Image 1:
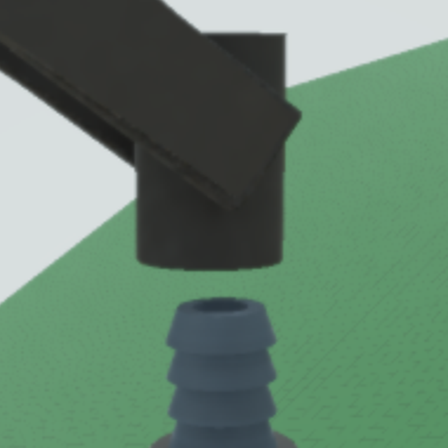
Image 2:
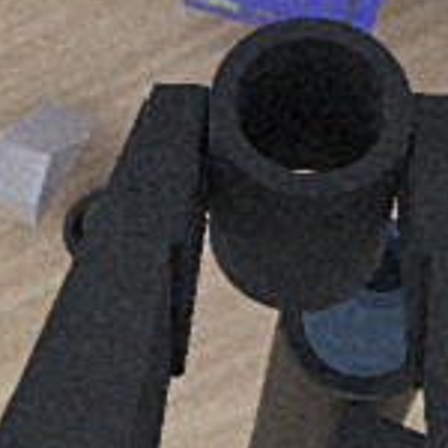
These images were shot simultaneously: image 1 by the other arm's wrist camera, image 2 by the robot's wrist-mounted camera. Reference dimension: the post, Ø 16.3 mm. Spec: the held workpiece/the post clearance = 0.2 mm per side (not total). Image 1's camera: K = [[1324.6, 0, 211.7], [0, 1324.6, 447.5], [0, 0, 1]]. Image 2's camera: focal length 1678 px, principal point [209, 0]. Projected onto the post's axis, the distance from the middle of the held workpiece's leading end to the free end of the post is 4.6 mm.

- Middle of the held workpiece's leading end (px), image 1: [209, 260]
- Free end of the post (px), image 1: [220, 306]
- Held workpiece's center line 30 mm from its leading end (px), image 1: [210, 53]
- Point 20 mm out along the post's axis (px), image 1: [218, 166]
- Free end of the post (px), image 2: [381, 262]
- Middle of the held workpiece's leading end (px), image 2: [296, 229]
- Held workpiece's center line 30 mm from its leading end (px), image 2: [310, 116]
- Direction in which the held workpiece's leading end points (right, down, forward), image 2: [0.00, 0.53, 0.85]
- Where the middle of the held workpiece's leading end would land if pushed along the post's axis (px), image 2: [293, 243]
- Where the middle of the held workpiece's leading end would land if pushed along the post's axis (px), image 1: [210, 290]
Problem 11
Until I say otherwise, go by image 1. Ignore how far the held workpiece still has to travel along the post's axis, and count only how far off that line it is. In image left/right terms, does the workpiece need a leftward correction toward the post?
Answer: No
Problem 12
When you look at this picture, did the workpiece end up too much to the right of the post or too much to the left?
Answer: left
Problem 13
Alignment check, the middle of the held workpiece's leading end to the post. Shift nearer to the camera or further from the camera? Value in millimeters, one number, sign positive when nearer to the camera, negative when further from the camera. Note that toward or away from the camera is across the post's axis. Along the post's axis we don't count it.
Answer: +11.2
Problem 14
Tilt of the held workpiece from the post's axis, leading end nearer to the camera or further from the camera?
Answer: Nearer
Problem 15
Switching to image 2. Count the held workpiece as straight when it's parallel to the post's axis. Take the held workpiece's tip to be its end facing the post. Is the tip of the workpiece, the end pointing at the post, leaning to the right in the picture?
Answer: Yes
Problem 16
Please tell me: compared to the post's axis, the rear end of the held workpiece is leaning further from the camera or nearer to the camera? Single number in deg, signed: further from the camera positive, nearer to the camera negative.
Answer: +1
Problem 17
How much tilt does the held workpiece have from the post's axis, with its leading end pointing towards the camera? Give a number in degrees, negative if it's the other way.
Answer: +1
